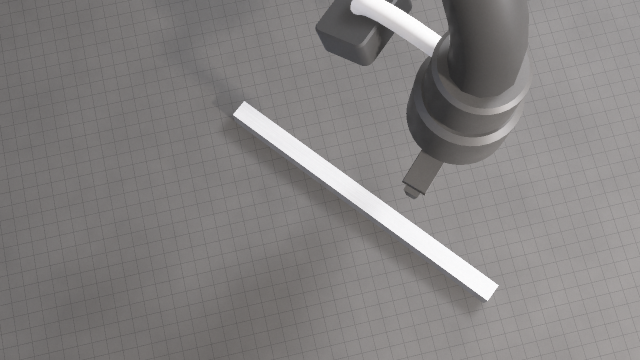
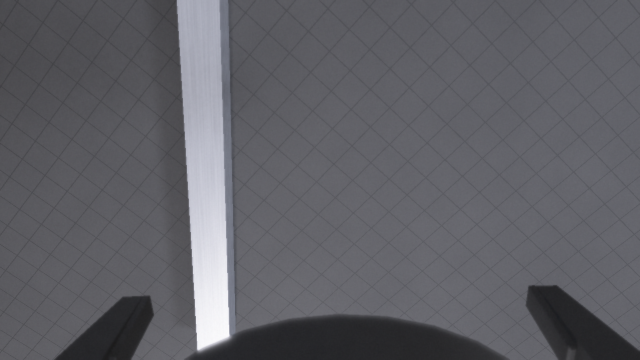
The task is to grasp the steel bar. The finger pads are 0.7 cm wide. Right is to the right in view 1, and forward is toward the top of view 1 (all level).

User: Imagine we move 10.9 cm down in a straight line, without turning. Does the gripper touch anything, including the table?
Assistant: Yes
